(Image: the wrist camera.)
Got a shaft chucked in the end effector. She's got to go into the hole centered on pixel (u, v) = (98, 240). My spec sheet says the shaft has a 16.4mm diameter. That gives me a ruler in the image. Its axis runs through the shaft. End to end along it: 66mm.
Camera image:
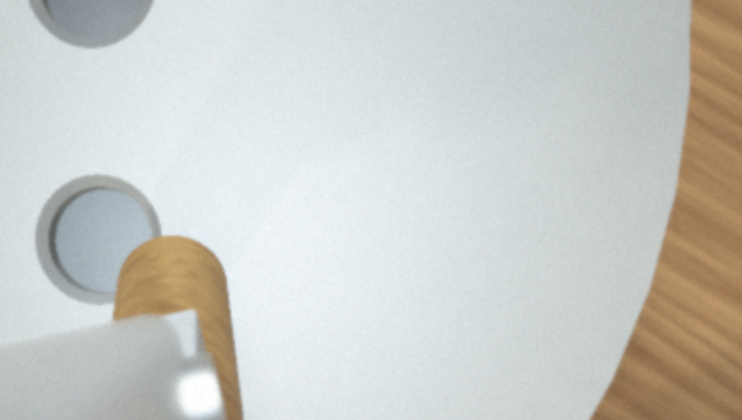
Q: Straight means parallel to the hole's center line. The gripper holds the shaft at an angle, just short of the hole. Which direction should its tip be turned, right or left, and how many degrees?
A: Right, 4 degrees
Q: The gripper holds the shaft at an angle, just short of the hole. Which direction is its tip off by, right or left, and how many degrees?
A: Left, 4 degrees
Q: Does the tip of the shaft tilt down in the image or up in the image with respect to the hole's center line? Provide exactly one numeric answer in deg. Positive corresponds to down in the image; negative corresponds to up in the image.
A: -20
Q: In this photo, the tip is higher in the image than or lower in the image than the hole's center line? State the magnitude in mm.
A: lower, 6.8 mm
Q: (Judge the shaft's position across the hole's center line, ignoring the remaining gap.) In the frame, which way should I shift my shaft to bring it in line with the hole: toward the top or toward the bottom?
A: top
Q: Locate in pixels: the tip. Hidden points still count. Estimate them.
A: (172, 285)
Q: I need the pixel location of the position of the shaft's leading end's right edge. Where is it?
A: (219, 284)
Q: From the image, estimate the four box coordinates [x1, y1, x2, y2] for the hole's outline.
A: [46, 186, 150, 293]
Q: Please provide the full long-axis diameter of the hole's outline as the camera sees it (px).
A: 108 px
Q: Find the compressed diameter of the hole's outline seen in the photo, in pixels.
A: 104 px
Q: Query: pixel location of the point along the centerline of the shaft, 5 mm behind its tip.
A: (172, 298)
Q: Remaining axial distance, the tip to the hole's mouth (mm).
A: Unclear from nearly end-on: about 2 to 19 mm. A side view would help.
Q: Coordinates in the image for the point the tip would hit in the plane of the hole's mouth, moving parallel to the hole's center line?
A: (176, 283)
